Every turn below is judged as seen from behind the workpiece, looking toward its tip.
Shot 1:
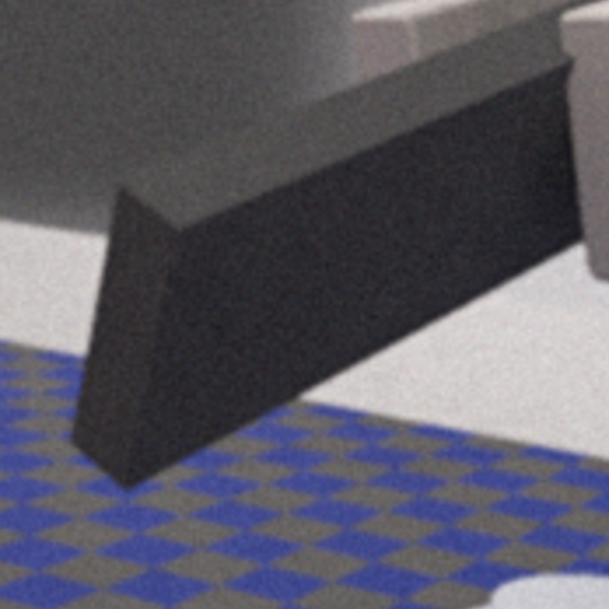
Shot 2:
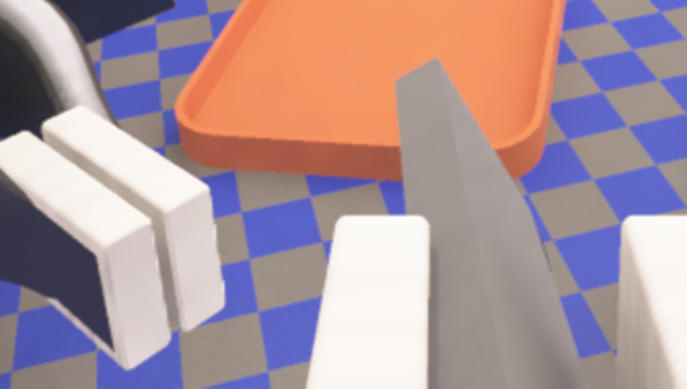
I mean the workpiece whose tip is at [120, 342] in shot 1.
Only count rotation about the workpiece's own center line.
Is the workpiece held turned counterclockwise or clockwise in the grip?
counterclockwise

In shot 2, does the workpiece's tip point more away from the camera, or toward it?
away
